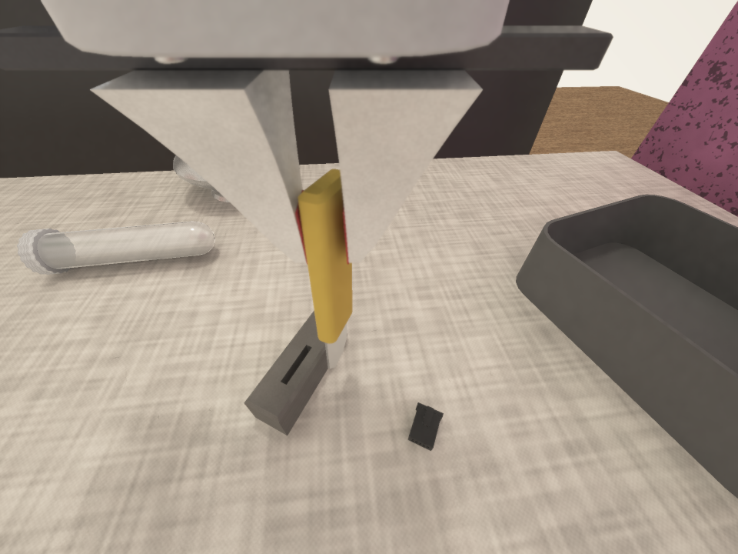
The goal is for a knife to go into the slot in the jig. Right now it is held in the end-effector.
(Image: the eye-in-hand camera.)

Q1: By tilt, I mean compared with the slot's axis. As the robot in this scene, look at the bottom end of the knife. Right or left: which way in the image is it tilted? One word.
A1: left
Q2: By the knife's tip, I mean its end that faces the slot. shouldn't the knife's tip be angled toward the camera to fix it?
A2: no
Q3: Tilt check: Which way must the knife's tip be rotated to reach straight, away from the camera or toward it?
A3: The tip must be rotated 3° away from the camera.
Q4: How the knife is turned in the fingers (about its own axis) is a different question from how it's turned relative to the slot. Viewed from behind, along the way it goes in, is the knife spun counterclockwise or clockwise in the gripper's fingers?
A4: clockwise
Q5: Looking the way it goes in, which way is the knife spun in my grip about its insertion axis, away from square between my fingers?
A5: Clockwise
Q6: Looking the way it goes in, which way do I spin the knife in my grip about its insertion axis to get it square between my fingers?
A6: Counterclockwise
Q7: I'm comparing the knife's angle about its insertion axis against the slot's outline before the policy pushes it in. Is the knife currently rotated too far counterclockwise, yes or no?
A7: Yes.
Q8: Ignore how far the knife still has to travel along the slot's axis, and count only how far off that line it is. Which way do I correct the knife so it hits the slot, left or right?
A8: left
